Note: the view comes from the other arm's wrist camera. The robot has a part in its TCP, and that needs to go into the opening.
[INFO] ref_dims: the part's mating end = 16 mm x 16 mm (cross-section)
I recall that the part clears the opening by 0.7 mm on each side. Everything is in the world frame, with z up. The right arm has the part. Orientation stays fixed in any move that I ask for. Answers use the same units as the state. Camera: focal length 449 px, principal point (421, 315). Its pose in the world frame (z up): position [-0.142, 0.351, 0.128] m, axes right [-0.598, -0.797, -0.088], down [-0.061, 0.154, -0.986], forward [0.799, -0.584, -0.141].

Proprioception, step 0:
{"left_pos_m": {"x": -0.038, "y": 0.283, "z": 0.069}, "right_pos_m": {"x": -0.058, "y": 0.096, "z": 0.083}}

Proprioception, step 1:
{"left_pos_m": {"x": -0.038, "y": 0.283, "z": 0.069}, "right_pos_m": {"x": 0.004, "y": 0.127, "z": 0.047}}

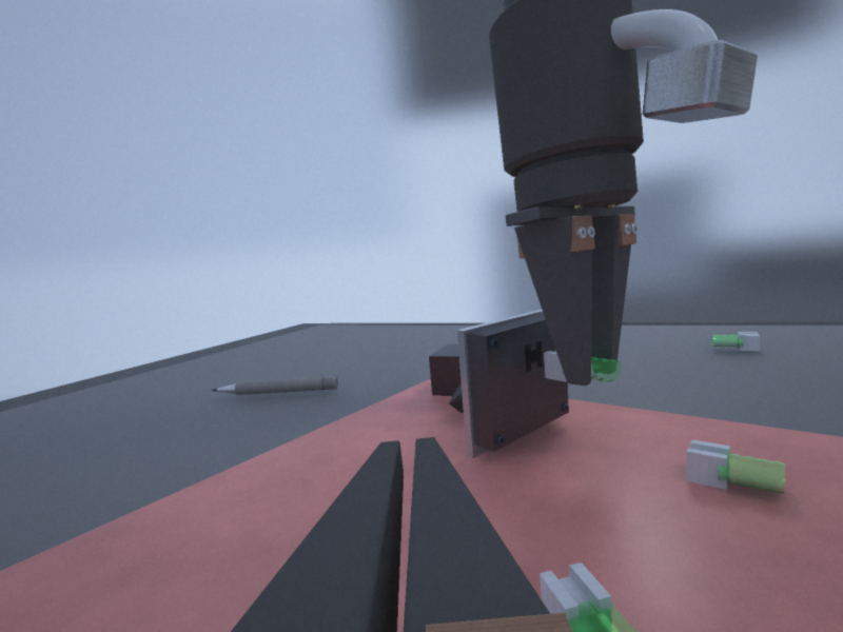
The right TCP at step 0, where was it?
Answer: {"x": -0.058, "y": 0.096, "z": 0.083}

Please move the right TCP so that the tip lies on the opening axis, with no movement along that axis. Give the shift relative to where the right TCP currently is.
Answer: {"x": 0.000, "y": 0.004, "z": 0.003}
